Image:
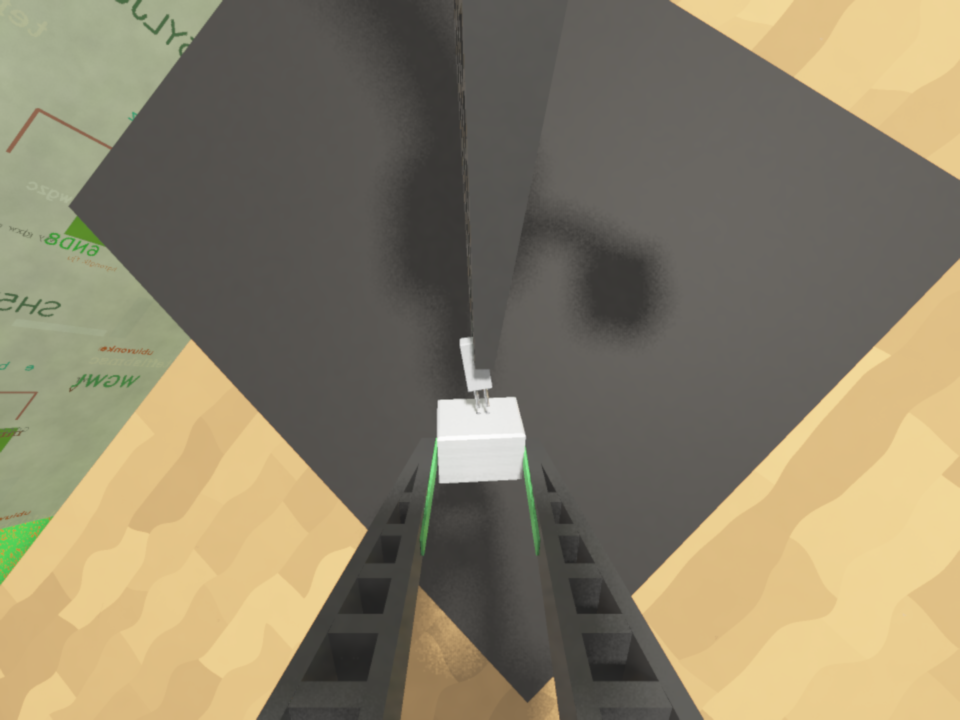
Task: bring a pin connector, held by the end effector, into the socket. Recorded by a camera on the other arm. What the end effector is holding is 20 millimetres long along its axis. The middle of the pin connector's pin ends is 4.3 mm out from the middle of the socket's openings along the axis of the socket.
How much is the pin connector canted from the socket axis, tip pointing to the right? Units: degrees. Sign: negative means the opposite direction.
8.6
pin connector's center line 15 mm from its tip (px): [475, 358]
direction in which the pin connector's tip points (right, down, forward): [0.14, 0.86, 0.49]
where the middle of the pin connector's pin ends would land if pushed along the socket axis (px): [483, 419]

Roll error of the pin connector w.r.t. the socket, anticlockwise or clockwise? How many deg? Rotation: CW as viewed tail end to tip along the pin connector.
Hard to tell from this view: probably between 25.0° clockwise and 5.0° anticlockwise. A closer look or another angle would help.
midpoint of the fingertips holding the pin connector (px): [482, 355]

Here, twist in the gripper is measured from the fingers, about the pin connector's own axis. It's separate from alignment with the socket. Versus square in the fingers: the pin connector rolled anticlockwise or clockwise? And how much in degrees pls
Unclear from this view: probably between 17.0° clockwise and 13.0° anticlockwise. I'd look again from closer, or from another side.

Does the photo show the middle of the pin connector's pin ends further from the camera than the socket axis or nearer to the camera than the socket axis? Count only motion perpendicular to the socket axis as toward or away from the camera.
nearer

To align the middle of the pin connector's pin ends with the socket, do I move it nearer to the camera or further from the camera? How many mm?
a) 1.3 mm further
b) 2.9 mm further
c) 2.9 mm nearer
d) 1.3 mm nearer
b

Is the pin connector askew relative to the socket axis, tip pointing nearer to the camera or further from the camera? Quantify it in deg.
nearer, 1.2°
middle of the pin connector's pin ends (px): [483, 406]
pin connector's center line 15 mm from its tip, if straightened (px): [484, 358]

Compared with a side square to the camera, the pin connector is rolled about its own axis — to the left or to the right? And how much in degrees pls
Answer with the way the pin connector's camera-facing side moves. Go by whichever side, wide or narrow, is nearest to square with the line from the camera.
Can't tell exactly from this view: probably between 13.0° left and 17.0° right. A closer look or another angle would help.
